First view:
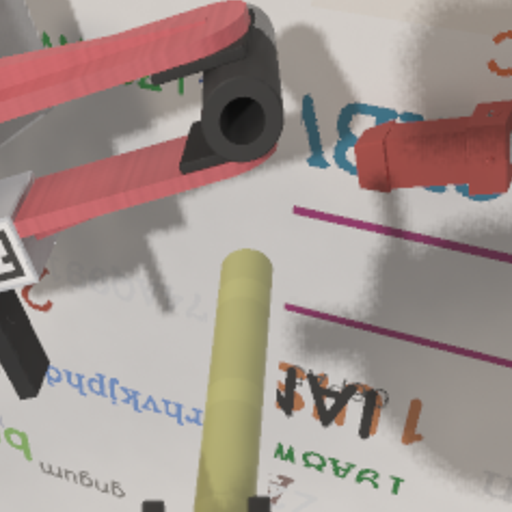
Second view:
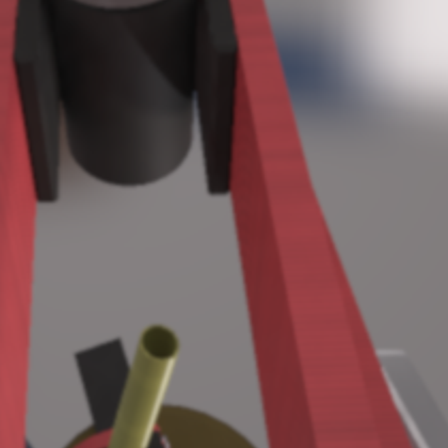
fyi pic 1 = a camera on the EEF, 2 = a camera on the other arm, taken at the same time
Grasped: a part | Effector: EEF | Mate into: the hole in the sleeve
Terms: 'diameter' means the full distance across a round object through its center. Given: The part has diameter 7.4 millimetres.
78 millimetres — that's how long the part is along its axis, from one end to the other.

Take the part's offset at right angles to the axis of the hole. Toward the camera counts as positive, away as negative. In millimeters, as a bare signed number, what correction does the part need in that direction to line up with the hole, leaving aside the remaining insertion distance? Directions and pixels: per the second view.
0.9

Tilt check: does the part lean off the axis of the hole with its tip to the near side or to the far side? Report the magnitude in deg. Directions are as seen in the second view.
far side, 8 deg

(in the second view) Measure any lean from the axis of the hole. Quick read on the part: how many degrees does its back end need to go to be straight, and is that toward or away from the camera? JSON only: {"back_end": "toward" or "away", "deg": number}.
{"back_end": "away", "deg": 8}
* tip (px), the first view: (246, 269)
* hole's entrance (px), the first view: (242, 121)
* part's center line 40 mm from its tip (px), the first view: (225, 495)
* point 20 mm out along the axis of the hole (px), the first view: (243, 163)
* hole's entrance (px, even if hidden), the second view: (129, 134)
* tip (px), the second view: (159, 342)
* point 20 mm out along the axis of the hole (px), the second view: (134, 216)
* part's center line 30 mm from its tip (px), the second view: (134, 424)
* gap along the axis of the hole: 65.1 mm
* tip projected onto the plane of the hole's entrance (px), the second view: (155, 128)
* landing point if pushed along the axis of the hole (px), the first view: (241, 102)

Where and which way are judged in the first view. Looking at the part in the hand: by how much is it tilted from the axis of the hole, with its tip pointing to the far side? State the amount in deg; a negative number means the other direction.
-12
